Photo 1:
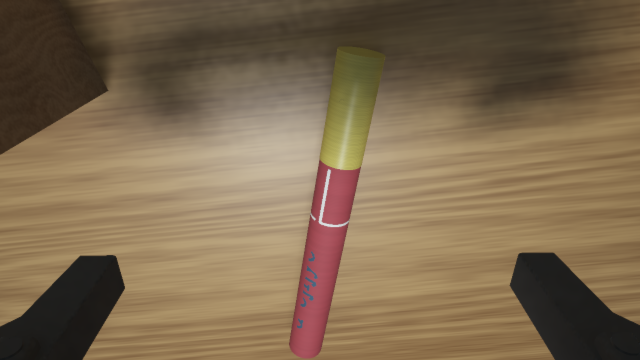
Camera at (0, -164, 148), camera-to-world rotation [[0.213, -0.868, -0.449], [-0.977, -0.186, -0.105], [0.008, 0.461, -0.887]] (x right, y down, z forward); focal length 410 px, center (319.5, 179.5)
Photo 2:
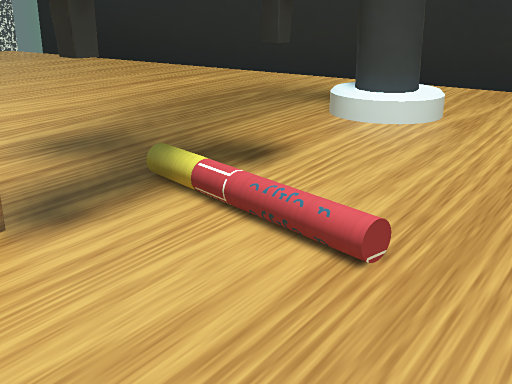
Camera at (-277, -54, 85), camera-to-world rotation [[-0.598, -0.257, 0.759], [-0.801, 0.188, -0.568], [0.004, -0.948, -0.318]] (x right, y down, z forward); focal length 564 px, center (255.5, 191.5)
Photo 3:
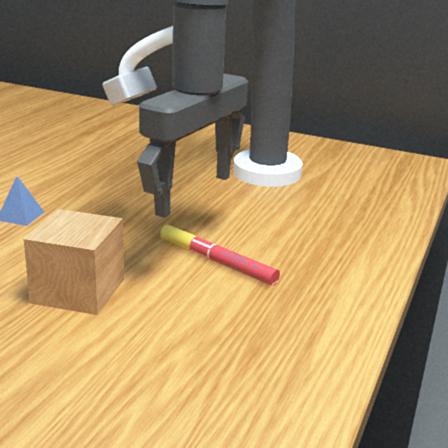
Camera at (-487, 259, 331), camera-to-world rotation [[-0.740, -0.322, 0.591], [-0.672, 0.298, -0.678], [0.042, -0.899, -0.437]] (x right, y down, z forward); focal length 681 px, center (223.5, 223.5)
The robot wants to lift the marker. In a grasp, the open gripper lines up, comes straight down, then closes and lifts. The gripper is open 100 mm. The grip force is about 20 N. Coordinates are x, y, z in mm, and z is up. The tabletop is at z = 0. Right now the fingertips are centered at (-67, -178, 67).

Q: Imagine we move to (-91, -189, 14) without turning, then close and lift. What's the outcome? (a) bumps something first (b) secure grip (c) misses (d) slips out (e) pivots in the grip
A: d

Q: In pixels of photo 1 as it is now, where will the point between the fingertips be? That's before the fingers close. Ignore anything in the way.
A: (330, 234)

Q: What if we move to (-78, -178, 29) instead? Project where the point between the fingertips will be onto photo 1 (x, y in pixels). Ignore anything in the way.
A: (311, 223)

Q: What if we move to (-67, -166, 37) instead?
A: (278, 203)

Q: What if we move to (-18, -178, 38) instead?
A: (356, 59)

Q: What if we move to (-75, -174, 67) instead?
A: (293, 293)
